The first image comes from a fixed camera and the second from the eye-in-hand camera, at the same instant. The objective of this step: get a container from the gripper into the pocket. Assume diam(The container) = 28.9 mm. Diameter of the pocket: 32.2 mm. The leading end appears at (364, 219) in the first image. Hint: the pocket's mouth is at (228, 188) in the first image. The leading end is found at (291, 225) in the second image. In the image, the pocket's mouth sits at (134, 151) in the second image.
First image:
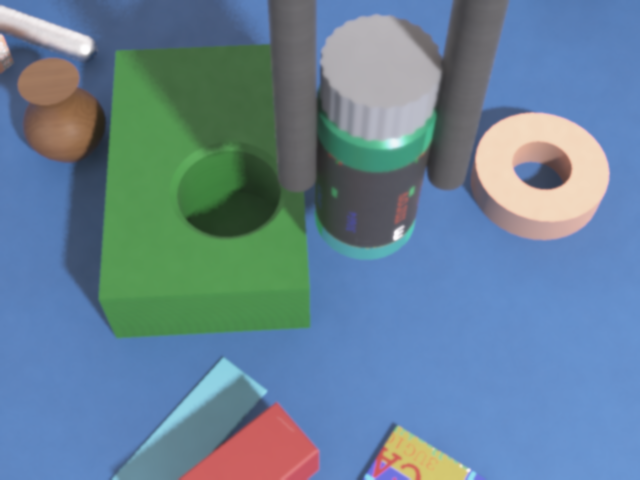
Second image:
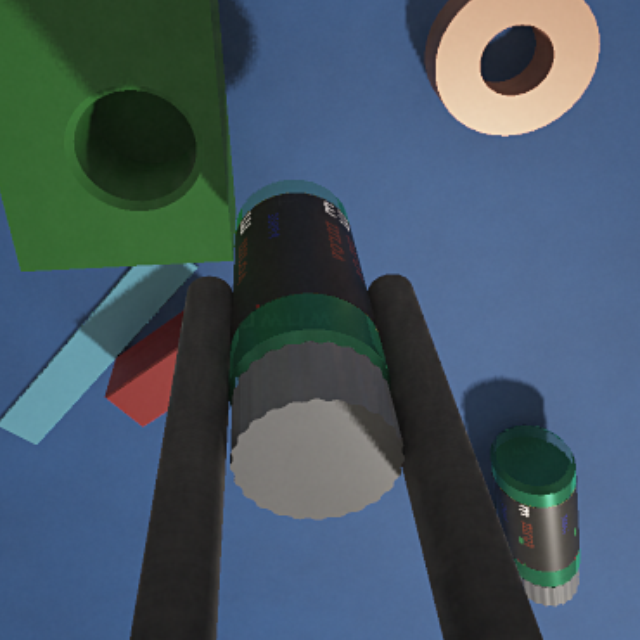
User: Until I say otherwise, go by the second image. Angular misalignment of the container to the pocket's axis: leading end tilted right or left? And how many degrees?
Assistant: Left, 1°

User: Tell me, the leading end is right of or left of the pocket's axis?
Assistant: Right

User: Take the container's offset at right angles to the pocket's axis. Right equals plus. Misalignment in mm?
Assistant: 43.0 mm

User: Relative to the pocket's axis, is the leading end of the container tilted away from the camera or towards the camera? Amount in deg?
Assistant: Towards, 1°

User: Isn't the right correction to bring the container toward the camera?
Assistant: Yes

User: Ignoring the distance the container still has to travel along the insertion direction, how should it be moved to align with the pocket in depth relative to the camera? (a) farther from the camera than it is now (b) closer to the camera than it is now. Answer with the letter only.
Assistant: b
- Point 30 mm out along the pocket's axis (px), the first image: (219, 129)
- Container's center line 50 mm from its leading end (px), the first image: (375, 112)
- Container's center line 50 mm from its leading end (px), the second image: (307, 371)
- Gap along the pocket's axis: 9.3 mm
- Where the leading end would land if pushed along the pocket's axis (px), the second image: (289, 206)
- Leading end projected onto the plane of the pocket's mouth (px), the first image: (362, 235)
